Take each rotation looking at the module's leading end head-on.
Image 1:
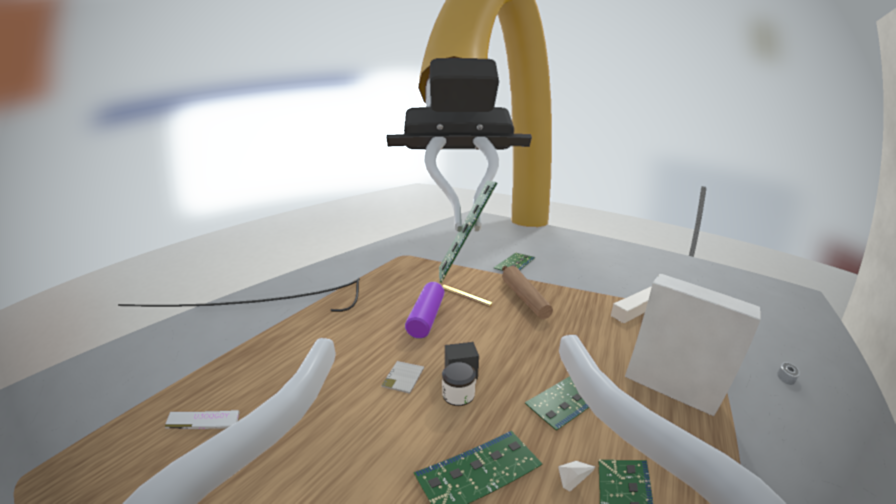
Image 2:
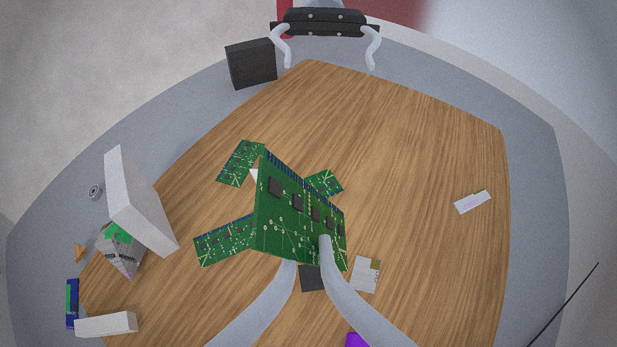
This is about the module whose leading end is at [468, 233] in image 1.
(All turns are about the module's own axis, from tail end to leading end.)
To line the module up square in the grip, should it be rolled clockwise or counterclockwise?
Counterclockwise
